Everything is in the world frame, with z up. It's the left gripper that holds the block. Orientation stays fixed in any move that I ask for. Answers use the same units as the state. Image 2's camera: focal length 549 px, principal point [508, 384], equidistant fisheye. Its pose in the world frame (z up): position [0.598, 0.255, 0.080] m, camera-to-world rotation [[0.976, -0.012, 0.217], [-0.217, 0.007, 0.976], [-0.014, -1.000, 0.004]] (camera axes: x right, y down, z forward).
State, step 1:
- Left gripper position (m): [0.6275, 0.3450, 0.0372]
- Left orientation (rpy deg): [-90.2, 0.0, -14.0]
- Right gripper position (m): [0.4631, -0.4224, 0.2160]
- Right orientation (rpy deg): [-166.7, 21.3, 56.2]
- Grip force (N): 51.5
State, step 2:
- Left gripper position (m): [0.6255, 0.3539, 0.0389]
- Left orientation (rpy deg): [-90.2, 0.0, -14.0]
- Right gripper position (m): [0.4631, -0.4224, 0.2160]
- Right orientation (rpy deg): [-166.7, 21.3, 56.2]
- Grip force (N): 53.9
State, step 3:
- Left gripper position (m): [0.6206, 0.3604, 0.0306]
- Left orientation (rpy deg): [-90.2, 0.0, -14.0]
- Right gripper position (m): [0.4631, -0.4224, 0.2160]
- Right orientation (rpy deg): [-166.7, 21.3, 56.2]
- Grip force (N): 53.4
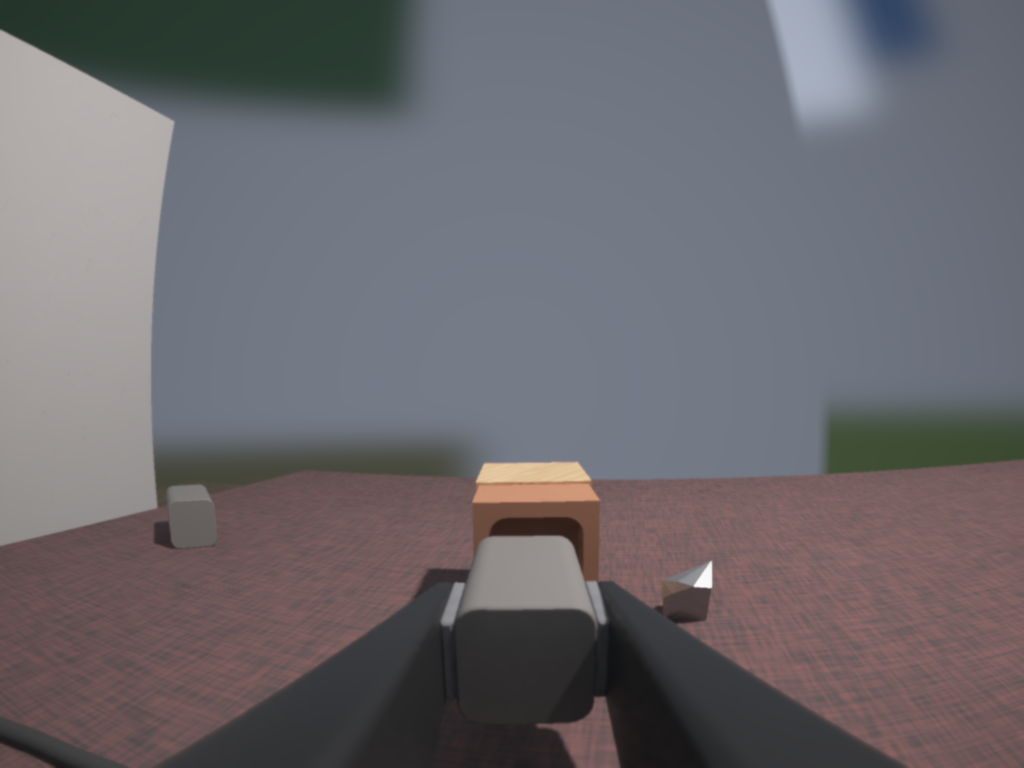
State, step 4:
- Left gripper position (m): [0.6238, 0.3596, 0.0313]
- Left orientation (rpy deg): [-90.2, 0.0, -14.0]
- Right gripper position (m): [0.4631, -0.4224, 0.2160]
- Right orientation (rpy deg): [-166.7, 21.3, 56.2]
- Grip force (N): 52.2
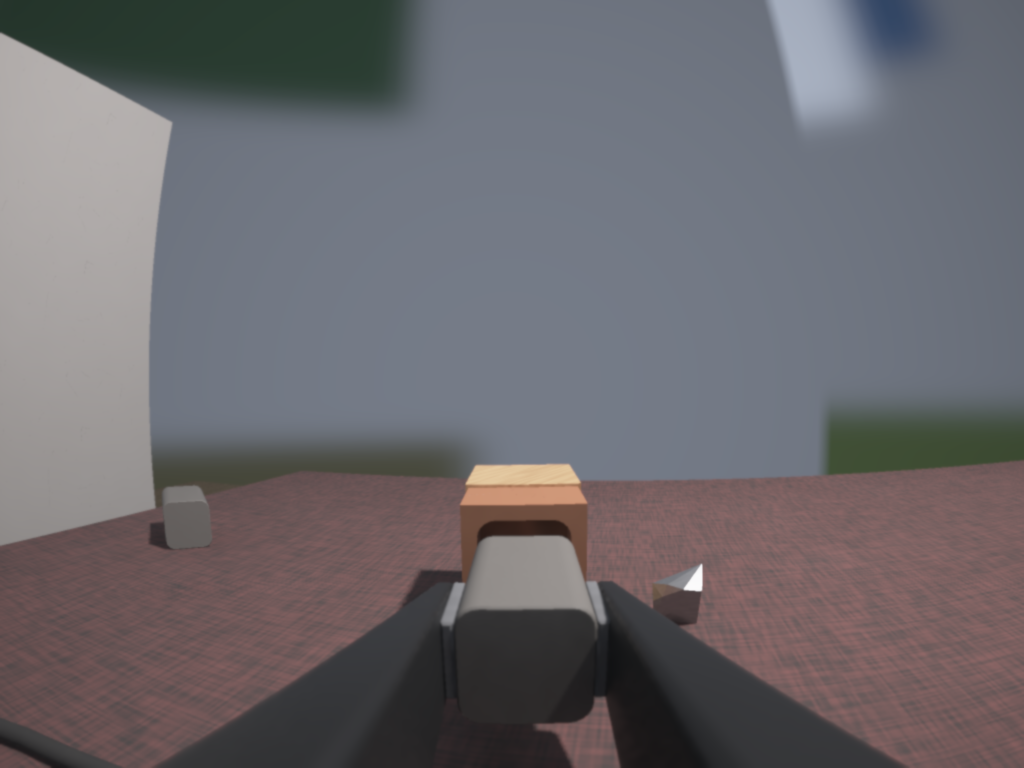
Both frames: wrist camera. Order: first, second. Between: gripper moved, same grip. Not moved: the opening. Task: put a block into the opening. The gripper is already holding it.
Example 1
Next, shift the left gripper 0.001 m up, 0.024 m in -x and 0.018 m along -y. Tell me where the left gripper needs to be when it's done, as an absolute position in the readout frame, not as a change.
[0.5998, 0.3416, 0.0323]
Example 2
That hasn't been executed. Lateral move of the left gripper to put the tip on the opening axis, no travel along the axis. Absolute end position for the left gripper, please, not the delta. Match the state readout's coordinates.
[0.6237, 0.3596, 0.0314]
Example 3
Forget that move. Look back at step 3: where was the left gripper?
[0.6206, 0.3604, 0.0306]
